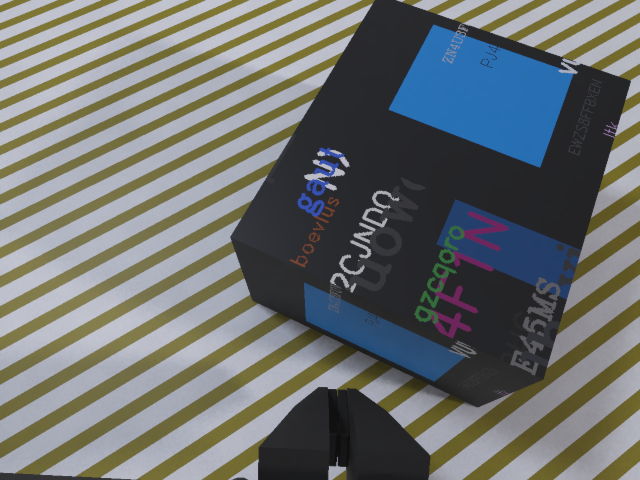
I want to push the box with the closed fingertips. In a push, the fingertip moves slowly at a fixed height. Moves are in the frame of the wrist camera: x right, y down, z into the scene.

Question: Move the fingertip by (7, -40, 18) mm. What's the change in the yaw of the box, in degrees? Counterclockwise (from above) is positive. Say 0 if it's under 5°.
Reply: -10

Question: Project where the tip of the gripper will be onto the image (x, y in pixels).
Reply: (357, 253)

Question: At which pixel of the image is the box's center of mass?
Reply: (427, 198)
